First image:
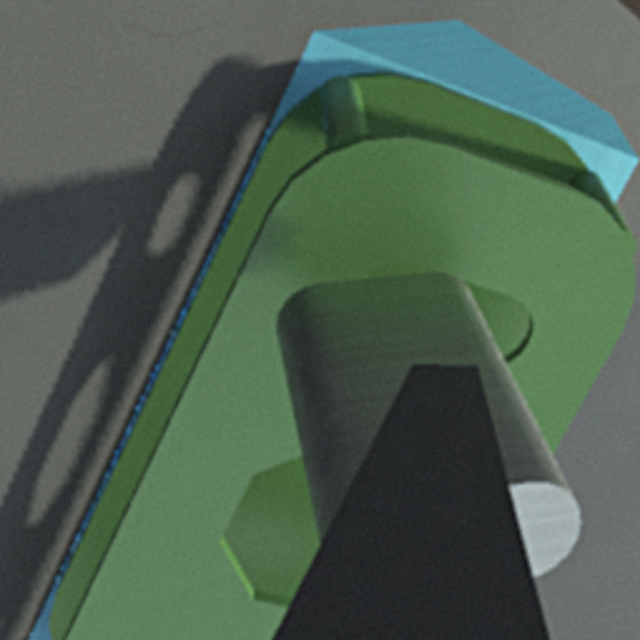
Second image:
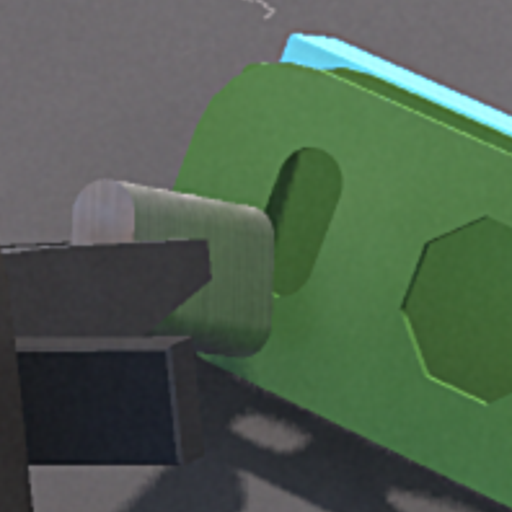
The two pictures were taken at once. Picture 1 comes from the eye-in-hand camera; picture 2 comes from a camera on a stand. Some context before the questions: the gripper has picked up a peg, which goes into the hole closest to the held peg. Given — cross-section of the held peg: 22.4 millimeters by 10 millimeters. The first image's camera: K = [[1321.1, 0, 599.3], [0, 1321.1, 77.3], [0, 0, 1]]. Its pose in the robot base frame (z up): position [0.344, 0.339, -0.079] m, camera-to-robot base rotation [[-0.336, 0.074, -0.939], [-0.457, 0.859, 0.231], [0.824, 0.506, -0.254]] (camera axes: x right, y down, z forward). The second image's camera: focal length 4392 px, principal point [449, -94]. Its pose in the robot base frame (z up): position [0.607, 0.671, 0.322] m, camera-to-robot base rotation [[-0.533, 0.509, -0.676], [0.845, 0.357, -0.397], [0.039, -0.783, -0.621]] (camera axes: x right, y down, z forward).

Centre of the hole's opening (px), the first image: [444, 317]
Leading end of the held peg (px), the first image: [376, 317]
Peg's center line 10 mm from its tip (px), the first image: [392, 362]
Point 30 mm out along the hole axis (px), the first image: [483, 475]
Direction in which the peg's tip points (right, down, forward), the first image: [-0.32, -0.32, 0.89]
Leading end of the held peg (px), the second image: [243, 281]
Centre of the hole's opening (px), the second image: [295, 221]
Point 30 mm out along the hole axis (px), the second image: [204, 219]
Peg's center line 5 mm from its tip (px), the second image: [226, 279]
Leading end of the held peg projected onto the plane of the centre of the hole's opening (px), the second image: [264, 281]
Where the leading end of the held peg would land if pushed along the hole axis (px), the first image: [371, 284]
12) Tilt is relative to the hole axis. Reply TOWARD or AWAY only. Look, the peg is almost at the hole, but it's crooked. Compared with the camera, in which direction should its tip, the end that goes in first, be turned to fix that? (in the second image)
AWAY
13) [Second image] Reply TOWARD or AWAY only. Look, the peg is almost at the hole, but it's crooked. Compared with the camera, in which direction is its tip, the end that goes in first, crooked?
TOWARD
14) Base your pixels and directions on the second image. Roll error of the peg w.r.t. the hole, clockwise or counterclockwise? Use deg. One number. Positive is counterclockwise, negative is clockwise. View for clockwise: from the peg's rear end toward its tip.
24
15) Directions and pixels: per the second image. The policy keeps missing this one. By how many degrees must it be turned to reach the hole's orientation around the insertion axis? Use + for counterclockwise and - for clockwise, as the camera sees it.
-24°
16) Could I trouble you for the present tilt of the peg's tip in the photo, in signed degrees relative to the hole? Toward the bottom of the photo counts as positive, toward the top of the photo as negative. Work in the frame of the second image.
+5°
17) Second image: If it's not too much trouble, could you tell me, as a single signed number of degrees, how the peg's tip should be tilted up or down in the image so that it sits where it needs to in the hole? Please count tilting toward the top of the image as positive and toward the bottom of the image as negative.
+5°
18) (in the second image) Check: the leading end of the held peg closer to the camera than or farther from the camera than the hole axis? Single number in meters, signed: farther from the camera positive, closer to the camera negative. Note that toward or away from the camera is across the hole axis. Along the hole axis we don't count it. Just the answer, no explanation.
0.005
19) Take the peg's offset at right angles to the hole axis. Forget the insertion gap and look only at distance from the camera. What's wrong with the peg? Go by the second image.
Too far from the camera.
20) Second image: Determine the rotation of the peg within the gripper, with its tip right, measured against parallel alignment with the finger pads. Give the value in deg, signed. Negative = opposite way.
0
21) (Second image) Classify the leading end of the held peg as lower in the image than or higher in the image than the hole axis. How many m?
Lower, 0.009 m
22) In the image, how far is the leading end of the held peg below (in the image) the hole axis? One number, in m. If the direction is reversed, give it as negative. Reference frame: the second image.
0.009
